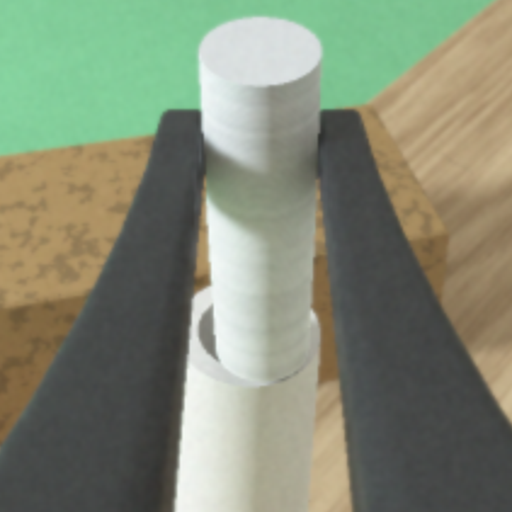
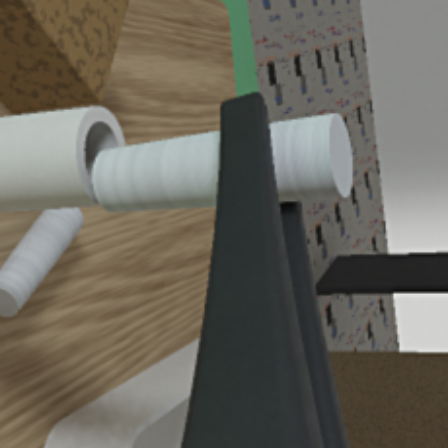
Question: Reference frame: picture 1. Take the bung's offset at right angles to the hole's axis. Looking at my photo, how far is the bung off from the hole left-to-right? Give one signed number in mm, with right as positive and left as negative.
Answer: +1.9 mm

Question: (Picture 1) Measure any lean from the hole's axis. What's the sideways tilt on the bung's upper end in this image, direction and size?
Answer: Left, 2°

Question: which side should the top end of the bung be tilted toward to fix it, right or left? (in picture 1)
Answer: right

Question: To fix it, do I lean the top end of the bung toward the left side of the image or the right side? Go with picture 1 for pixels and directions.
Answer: Right side

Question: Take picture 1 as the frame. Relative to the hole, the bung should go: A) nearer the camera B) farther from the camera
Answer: B
